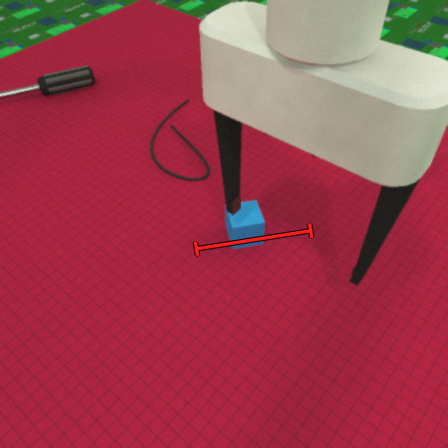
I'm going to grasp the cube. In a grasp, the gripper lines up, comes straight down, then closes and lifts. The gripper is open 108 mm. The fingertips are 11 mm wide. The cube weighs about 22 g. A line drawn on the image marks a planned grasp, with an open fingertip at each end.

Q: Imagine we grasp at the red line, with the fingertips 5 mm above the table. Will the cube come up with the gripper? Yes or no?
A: Yes
